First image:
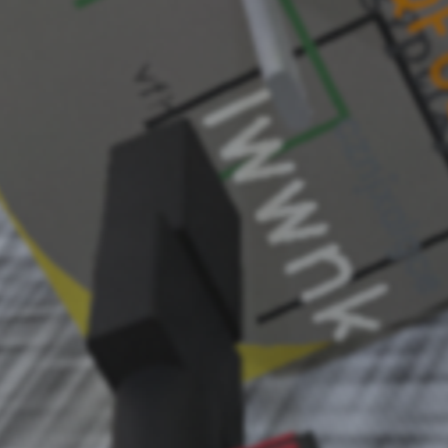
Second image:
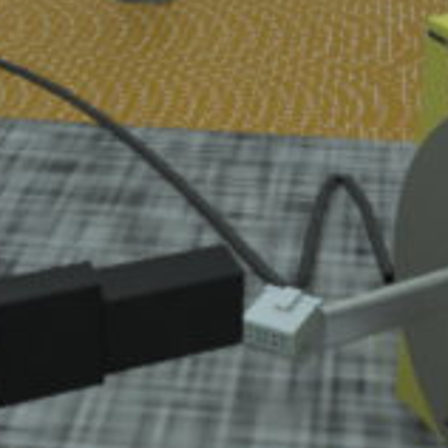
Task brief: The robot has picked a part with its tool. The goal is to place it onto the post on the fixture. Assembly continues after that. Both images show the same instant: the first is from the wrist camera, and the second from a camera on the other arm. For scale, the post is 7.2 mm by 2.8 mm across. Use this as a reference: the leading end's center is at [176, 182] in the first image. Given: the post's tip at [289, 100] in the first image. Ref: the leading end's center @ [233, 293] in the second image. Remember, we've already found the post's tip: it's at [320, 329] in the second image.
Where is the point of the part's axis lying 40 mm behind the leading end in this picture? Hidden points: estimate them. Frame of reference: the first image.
[165, 433]

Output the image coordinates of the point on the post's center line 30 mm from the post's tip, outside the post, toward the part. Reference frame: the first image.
[331, 247]

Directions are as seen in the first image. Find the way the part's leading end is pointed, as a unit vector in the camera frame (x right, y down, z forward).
[0.04, -0.46, 0.89]

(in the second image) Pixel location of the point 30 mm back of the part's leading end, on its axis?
[34, 336]

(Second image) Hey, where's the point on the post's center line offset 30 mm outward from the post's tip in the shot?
[126, 390]

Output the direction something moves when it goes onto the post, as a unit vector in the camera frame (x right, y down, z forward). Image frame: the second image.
[0.87, -0.19, 0.45]

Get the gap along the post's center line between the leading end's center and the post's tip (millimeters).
7 mm

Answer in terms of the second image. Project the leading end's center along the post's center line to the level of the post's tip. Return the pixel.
[276, 281]

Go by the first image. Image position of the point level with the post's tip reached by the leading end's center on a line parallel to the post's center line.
[171, 149]

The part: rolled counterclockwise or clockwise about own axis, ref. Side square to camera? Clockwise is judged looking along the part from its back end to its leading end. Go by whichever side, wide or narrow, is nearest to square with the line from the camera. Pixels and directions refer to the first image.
Counterclockwise

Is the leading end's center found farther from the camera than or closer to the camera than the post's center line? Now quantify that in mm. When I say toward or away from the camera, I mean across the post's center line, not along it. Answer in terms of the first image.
Farther, 3 mm

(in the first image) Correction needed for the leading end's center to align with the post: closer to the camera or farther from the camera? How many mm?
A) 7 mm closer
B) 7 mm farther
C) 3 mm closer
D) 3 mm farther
C

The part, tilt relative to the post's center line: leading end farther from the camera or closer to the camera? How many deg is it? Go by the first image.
Closer, 1.1 degrees

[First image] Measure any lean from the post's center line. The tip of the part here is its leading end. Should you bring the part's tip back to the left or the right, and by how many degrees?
The left, 5.3°

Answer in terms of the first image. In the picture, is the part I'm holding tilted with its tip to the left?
No

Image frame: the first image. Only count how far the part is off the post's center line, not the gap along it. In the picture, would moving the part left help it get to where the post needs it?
No

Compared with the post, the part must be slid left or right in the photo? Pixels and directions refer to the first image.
Right

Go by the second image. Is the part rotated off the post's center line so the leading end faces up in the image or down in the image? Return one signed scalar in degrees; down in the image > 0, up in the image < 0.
3.6
